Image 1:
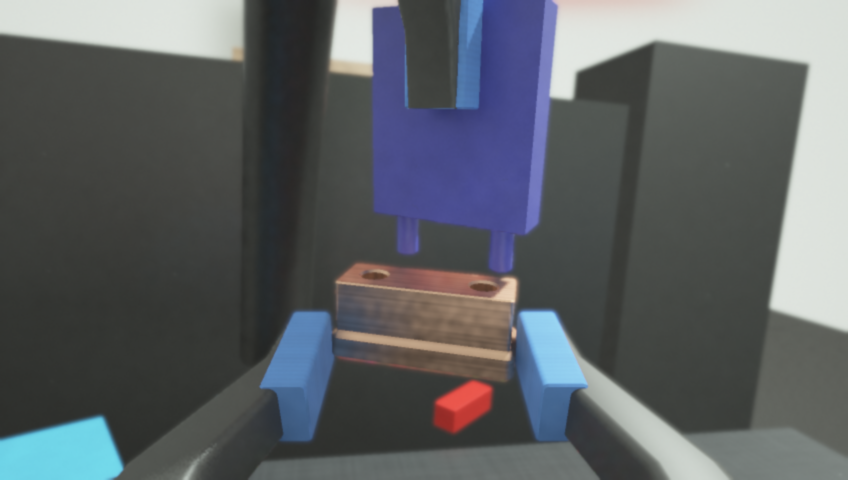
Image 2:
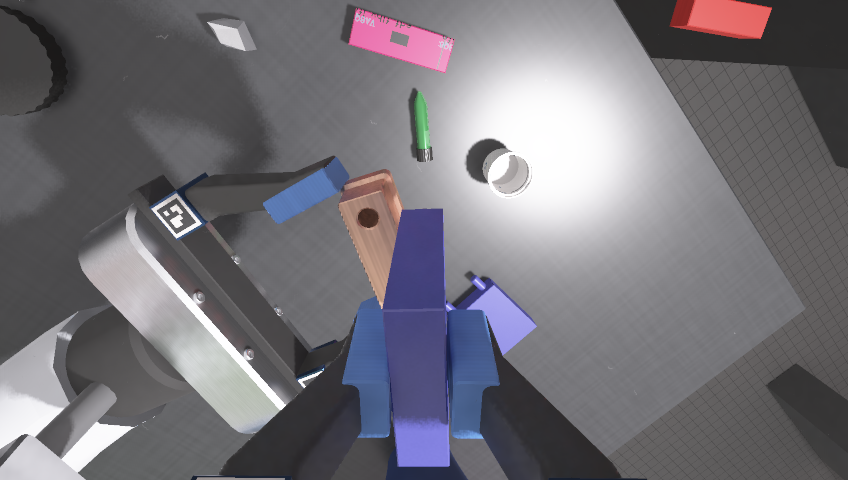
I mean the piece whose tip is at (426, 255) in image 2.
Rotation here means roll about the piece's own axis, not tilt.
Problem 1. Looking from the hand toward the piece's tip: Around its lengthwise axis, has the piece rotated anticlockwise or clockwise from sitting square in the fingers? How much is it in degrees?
3° anticlockwise
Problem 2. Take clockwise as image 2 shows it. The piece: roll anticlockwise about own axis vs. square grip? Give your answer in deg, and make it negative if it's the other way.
3
